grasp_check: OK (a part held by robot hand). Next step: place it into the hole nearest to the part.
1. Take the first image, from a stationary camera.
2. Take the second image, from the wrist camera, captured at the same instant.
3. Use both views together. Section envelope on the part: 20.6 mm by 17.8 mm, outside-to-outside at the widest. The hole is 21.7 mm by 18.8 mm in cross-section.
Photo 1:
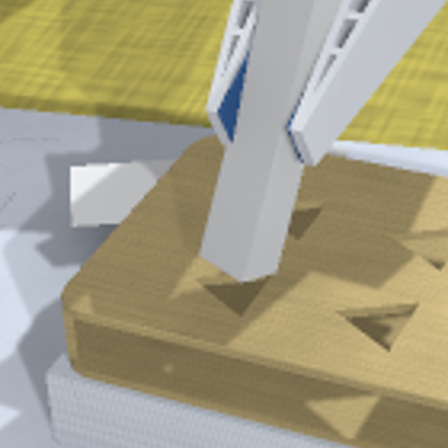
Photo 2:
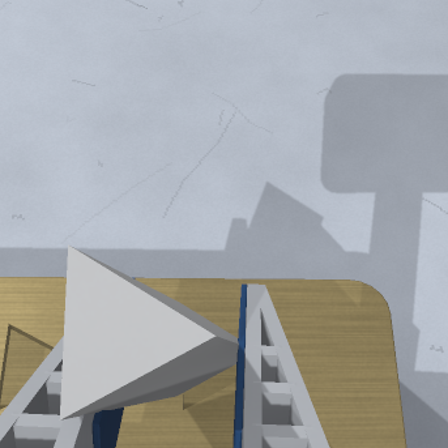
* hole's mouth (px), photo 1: (236,288)
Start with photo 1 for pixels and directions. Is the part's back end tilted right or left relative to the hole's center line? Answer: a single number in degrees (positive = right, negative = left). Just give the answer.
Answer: 18
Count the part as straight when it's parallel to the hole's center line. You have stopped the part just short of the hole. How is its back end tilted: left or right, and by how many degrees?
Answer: Right, 18°
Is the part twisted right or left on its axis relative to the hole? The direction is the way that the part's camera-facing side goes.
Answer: left
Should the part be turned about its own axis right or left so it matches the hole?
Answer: right
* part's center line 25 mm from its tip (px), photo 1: (263,176)
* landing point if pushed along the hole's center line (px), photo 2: (205,363)
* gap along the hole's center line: 6.5 mm
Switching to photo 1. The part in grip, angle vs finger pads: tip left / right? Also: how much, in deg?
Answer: 5° left
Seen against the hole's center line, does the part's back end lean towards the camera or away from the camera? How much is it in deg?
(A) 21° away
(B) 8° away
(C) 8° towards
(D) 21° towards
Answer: A
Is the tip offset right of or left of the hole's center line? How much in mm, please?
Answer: 1.0 mm right
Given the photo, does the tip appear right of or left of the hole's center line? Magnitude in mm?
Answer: 1.0 mm right
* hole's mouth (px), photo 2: (211,365)
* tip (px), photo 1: (239,270)
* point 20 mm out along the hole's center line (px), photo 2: (211,322)
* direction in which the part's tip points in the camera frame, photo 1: [-0.23, 0.94, 0.27]
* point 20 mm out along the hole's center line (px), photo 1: (232,223)
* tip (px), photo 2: (205,350)
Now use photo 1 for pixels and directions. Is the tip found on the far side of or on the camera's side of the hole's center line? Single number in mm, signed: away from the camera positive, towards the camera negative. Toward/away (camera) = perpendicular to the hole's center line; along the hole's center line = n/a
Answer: -1.2
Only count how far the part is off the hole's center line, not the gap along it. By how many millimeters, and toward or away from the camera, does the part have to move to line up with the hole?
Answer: 1.2 mm away from the camera.
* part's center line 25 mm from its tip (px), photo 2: (189,347)
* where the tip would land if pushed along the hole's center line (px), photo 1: (240,290)
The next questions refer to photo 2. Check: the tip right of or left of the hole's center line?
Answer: left
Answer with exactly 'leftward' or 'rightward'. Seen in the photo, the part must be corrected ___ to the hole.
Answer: rightward
